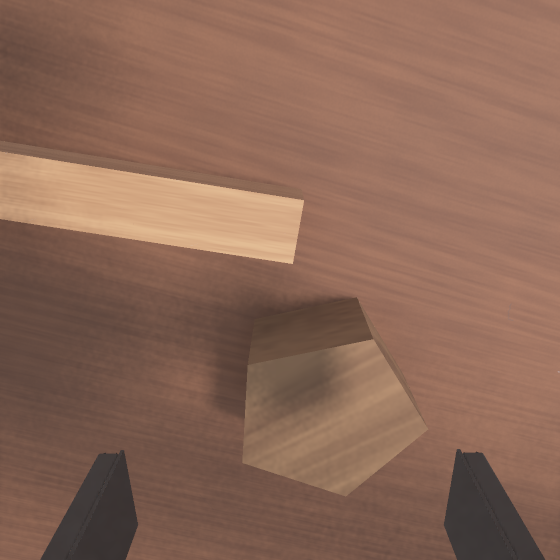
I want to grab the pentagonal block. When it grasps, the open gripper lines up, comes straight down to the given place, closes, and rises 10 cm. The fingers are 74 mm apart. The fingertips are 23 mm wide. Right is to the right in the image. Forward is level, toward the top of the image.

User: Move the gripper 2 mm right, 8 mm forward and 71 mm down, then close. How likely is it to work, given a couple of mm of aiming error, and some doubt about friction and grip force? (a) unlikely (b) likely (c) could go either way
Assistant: c
